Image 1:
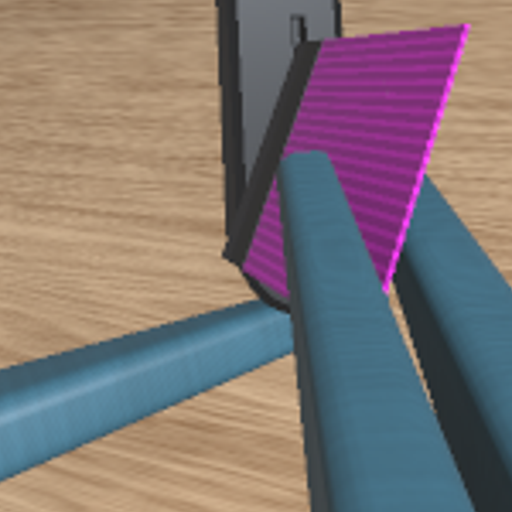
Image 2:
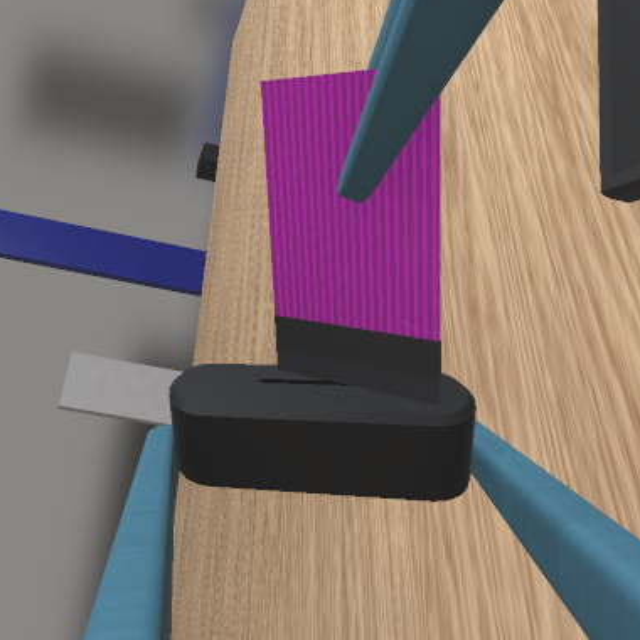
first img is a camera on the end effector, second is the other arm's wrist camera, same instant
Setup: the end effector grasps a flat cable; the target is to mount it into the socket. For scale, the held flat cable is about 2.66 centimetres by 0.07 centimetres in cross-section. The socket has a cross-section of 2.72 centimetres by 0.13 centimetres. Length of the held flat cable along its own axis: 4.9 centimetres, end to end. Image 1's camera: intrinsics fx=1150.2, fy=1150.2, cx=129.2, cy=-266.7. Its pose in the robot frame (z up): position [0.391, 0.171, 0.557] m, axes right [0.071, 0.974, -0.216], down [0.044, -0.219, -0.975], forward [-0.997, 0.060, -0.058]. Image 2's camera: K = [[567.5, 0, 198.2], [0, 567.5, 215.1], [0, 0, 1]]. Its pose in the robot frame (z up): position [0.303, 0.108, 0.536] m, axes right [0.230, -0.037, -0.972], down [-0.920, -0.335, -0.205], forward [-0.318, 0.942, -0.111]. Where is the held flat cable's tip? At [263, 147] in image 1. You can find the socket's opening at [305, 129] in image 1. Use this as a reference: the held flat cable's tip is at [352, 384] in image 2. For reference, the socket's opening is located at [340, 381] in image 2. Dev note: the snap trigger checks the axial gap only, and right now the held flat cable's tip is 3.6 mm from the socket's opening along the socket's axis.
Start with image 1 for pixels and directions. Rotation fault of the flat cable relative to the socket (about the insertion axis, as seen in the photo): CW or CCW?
CW

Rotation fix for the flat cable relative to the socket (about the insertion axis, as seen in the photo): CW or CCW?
CCW

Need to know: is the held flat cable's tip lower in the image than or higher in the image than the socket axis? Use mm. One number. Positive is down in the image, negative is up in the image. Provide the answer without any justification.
+1.8

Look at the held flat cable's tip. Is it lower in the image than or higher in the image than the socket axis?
lower
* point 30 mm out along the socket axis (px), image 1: [356, 151]
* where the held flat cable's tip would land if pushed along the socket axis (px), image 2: [352, 403]

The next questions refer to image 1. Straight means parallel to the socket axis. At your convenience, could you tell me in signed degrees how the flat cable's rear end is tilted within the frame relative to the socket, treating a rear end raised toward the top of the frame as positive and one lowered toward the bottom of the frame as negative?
+2°

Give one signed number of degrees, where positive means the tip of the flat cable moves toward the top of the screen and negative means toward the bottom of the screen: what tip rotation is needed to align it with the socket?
2

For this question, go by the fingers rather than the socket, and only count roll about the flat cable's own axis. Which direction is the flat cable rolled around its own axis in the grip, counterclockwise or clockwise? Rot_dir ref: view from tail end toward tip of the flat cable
clockwise
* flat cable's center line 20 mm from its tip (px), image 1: [312, 157]
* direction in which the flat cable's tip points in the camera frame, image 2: [0.08, 0.98, 0.19]
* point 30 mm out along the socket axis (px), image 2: [339, 218]

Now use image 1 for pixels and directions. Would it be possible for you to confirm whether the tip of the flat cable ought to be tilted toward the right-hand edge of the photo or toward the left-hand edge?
It ought to be tilted toward the right-hand edge.

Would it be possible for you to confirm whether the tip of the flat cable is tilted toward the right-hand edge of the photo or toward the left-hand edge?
It is tilted toward the left-hand edge.
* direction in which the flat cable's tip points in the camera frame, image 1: [-0.15, 0.29, 0.95]
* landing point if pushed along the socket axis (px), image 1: [259, 145]

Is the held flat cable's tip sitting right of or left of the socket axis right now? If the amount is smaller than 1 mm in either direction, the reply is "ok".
left
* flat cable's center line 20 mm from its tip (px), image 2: [348, 265]

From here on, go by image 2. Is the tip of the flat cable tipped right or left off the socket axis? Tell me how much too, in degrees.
2° right

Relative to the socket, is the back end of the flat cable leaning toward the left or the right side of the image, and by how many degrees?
Toward the left side, 2 degrees
